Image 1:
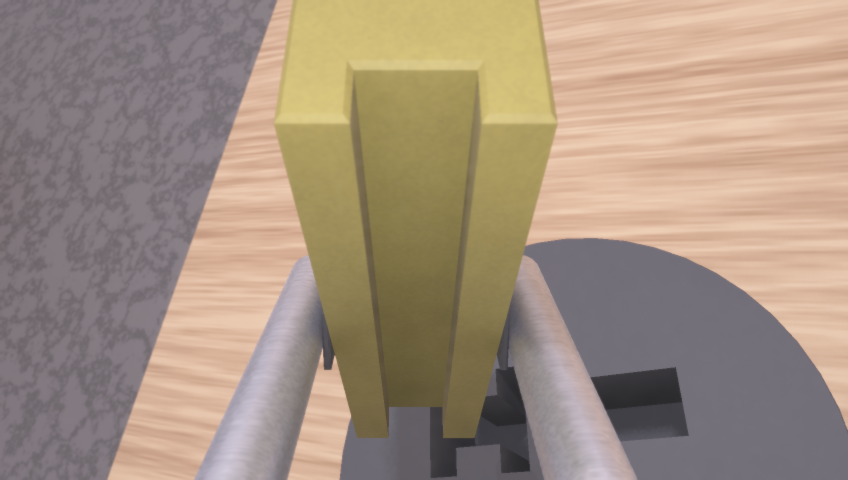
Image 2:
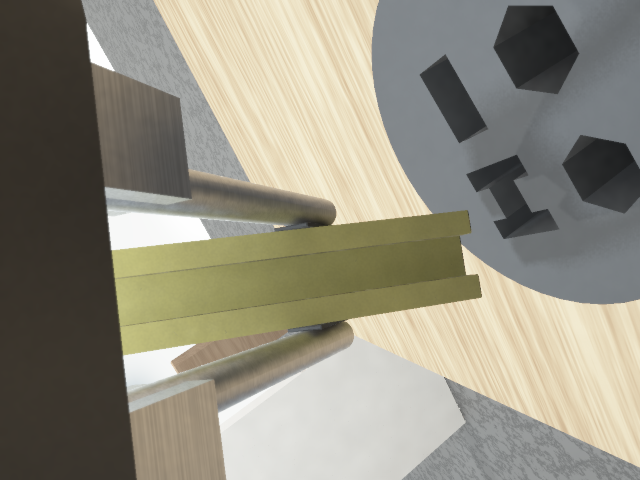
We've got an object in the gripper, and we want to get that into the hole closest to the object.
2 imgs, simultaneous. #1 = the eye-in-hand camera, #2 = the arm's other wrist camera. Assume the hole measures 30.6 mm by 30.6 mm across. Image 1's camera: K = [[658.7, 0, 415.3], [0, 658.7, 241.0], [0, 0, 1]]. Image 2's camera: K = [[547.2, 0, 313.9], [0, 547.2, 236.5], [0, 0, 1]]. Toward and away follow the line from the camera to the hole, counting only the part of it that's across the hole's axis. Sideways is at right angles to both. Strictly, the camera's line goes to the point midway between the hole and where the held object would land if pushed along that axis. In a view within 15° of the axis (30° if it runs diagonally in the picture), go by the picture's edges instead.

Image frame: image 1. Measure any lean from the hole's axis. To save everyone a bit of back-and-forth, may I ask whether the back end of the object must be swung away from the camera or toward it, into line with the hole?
Away

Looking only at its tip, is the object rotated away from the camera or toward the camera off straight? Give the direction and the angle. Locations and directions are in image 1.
Away from the camera, 19°

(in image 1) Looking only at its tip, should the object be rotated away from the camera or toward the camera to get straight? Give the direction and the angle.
Toward the camera, 19°

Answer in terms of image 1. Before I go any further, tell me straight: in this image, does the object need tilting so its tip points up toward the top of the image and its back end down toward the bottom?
Yes

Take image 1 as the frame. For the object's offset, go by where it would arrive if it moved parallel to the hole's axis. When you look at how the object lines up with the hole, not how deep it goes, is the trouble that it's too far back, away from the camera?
Yes

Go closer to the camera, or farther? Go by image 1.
Closer.
